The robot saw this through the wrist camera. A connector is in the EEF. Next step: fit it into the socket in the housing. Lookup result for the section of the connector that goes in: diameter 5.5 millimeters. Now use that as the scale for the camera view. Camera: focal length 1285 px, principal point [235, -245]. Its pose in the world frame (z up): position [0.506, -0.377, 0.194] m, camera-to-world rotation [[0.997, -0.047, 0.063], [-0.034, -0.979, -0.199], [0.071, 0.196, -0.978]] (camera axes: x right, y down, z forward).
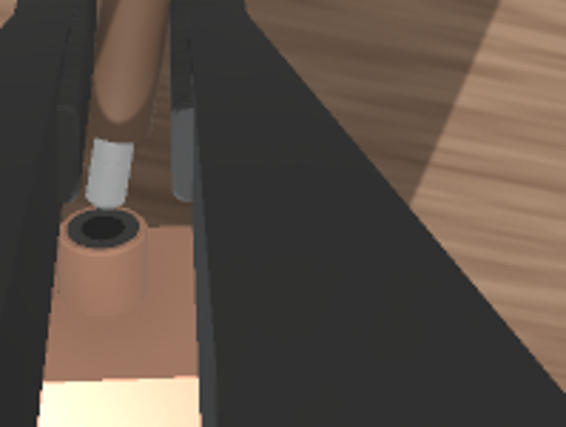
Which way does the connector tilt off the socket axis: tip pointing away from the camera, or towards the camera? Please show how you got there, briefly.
Tip at [104, 202]
20 mm back along its center line: [126, 65]
If it were straight, that would be at [103, 68]
The difference has a component of 3.2 px away from the camera
At about 3.17 px/mm, that's 3.2 / 3.17 = 1.0 mm
Its rear end leans asin(1.0 / 20) = 3° that way, so its tip points towards the camera
So: towards
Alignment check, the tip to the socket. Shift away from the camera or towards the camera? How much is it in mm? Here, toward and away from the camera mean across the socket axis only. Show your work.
Tip at [104, 202], socket at [103, 227]
Gap along the axis ≈ 4.2 mm
Pushed straight in, it lands at [105, 230]
Its miss has a component of 2.5 px towards the camera
Scale that way ≈ 3.97 px/mm
Offset = 2.5 / 3.97 = 0.6 mm
So: 0.6 mm away
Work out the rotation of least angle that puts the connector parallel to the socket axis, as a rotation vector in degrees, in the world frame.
[3, 0, 9]
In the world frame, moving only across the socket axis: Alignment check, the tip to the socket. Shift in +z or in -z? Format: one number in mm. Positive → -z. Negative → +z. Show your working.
Move right ≈ -0.3 mm, along [1.00, -0.04, -0.04]
Move away from the camera ≈ 0.6 mm, along [-0.04, 0.00, -1.00]
z: -0.3 × -0.04 + 0.6 × -1.0 = -0.6 mm
So: 0.6
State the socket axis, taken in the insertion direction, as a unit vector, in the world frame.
[-0.04, -1.00, 0.00]
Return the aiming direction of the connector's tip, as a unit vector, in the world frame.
[-0.20, -0.98, 0.06]
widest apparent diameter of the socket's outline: 44 px
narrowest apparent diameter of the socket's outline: 24 px
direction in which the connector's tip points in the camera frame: [-0.16, 0.98, 0.13]
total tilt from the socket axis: 10 degrees
